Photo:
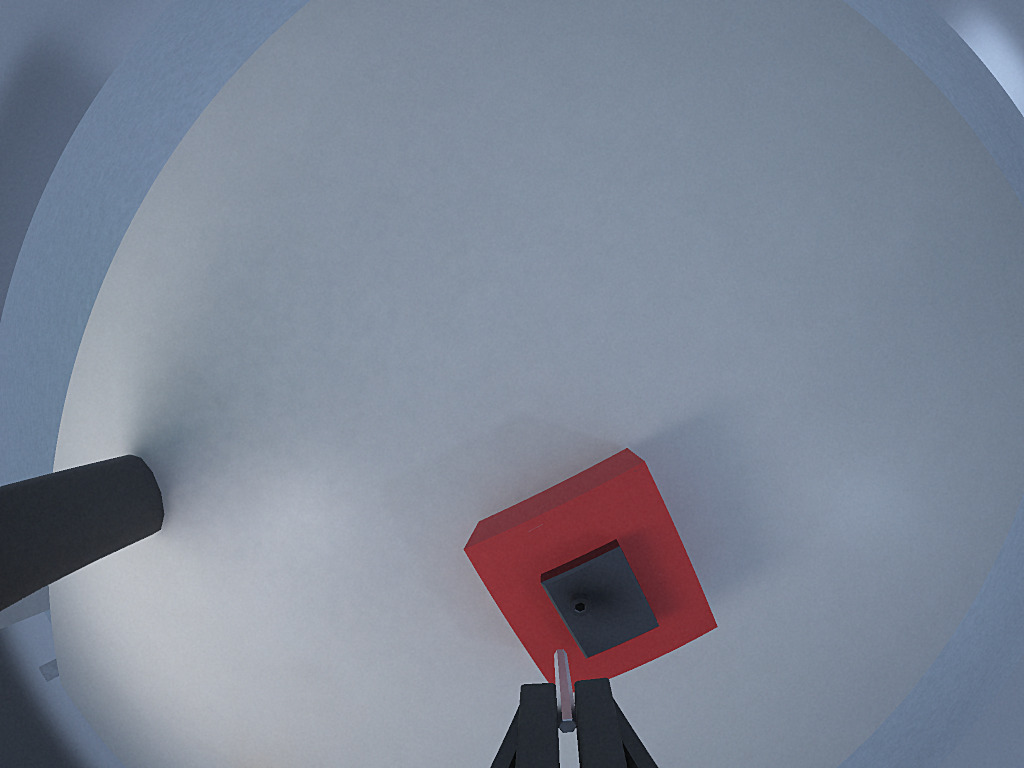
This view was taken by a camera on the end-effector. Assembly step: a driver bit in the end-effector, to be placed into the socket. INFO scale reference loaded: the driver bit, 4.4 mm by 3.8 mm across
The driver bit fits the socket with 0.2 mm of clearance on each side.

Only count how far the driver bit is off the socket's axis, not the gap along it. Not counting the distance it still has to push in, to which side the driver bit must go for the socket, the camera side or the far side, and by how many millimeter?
To the far side, 5.9 mm.
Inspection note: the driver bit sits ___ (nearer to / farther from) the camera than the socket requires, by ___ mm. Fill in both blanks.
Nearer to, 5.9 mm
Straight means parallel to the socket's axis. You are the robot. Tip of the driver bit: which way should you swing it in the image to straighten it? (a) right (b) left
a
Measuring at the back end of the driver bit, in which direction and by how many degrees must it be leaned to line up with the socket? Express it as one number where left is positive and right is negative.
+2°
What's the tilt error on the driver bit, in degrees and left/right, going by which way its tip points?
2° left
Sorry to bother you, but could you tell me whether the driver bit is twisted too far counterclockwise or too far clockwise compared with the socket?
Clockwise
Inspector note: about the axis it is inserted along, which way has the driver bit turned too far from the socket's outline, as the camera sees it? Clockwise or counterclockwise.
clockwise
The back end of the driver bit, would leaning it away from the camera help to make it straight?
Yes
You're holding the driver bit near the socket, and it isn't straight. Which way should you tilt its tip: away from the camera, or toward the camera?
toward
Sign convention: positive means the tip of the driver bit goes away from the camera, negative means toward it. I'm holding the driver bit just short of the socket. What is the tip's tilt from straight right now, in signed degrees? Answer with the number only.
18
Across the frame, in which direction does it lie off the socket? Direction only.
left
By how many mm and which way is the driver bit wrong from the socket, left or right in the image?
9.1 mm left
